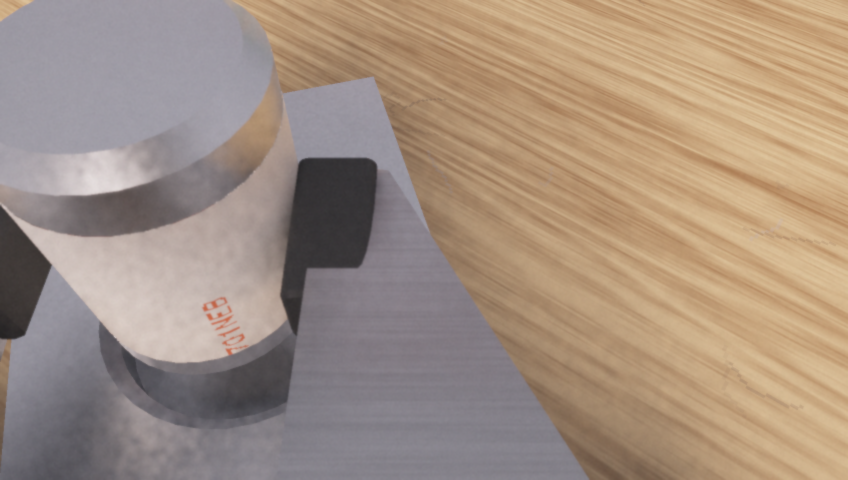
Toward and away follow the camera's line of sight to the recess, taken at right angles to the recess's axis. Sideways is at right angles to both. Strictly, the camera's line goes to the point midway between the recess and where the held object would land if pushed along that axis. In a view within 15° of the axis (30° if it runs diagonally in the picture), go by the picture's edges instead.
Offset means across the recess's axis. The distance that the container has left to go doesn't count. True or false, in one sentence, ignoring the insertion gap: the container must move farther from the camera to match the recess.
False, it must not move farther from the camera.
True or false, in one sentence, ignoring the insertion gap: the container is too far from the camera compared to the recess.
True, it is too far from the camera.
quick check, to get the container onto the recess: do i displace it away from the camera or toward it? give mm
toward the camera, 1.1 mm
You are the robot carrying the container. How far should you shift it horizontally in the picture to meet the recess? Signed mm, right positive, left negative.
+1.1 mm
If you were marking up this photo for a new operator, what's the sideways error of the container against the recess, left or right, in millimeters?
Left, 1.1 mm
